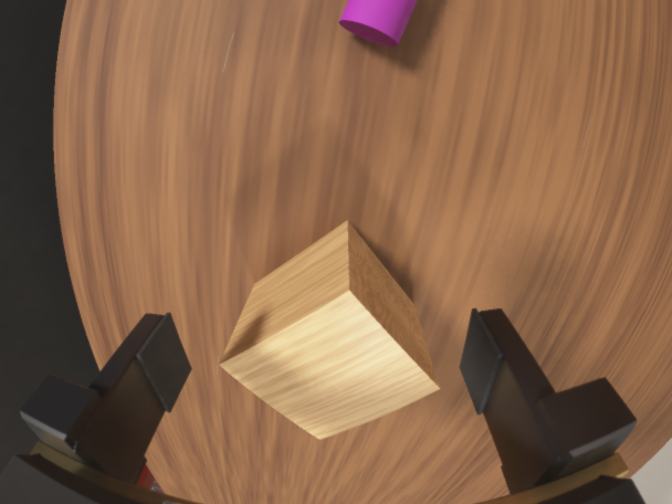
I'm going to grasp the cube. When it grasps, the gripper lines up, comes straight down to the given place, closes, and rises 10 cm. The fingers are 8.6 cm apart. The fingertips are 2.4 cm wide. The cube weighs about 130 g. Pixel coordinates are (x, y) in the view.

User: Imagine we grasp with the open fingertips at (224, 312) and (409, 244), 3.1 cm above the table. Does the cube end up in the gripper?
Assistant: Yes.
